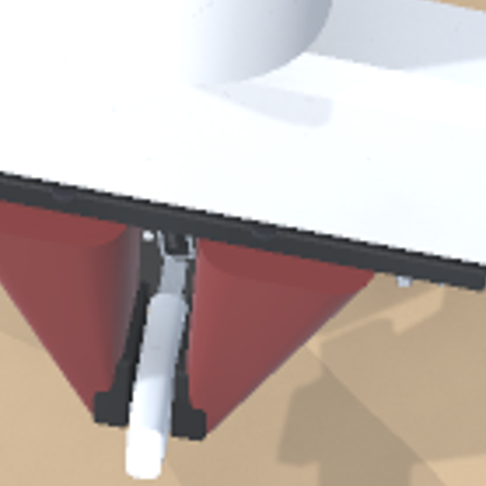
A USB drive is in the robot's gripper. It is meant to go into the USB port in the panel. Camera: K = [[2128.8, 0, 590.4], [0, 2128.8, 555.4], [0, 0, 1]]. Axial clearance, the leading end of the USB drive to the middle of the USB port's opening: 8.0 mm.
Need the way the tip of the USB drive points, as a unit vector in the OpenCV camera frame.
[-0.01, -0.76, 0.65]
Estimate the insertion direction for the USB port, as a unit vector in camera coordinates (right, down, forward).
[0.00, -0.82, 0.57]
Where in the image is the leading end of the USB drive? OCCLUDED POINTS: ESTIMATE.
(173, 280)
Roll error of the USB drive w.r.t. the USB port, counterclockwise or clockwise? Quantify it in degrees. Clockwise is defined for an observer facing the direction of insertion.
11° clockwise
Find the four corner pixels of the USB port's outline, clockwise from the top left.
(157, 213), (183, 214), (190, 256), (165, 256)
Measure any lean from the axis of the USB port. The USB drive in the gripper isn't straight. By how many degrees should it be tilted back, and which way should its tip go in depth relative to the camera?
6°, tip toward the camera
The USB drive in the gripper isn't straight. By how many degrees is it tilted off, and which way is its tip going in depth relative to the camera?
6°, tip away from the camera
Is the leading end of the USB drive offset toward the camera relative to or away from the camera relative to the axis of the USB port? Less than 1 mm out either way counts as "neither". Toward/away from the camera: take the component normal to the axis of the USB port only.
Away
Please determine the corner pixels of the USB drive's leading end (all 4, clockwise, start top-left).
(164, 257), (187, 260), (182, 303), (160, 299)
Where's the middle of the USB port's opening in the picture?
(174, 235)
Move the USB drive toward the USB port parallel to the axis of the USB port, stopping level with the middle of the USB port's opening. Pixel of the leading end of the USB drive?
(177, 251)
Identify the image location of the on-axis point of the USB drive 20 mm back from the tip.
(162, 347)
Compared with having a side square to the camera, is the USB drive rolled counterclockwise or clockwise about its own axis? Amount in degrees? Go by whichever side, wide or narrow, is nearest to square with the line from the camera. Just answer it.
3° counterclockwise
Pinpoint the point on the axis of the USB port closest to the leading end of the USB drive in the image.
(170, 264)
